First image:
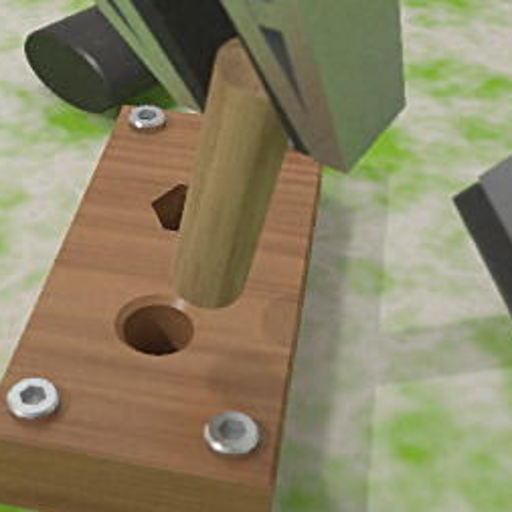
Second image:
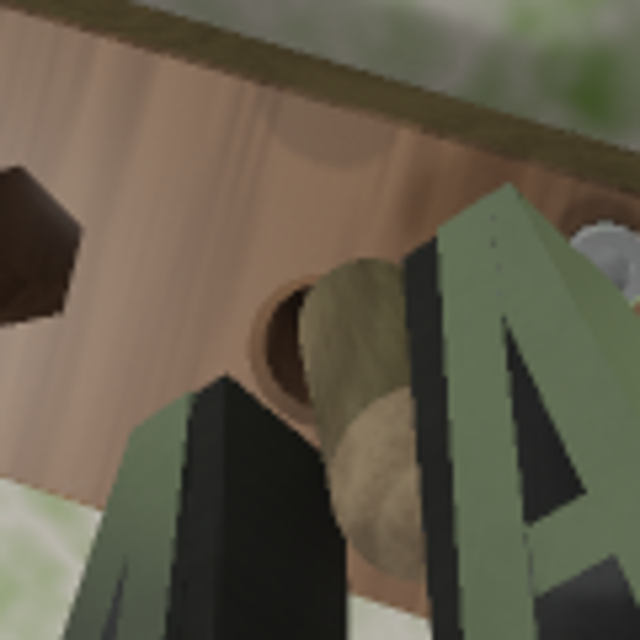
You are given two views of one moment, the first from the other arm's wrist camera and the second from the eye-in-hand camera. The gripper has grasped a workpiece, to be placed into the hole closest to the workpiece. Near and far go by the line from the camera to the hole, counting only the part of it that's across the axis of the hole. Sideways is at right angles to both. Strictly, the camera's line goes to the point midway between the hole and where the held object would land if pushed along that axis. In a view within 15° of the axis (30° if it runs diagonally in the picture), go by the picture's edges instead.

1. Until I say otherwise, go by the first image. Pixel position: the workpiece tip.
(207, 278)
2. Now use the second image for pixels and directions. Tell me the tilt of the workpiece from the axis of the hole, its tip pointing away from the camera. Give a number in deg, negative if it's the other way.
10
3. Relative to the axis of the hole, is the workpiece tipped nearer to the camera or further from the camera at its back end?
Nearer
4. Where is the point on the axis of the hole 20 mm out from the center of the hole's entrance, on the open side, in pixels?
(283, 457)
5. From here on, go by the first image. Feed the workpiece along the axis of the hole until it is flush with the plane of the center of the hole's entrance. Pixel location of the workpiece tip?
(204, 346)
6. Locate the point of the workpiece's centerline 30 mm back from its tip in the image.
(253, 100)
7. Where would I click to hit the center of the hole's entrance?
(158, 324)
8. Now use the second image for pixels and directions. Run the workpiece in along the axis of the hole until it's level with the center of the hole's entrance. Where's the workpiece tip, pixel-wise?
(387, 277)
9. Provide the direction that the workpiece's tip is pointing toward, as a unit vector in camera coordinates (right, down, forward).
[-0.04, -0.01, 1.00]
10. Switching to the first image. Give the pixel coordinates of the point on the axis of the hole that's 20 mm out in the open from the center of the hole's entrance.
(158, 205)
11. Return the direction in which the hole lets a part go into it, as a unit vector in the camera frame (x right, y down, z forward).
[0.02, 0.79, 0.61]
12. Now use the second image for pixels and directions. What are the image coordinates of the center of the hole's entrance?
(326, 352)
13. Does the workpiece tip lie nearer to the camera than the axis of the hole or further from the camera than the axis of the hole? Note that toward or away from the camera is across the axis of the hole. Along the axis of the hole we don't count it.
Nearer
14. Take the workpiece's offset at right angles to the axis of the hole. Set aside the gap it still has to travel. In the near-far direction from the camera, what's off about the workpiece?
It's too near the camera.
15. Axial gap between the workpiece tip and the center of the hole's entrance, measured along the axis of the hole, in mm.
11.8 mm
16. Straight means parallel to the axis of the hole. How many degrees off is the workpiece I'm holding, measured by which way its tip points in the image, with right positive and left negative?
-8°
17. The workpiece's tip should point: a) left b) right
b
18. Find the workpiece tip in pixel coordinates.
(368, 329)
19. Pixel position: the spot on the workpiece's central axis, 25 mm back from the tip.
(408, 429)
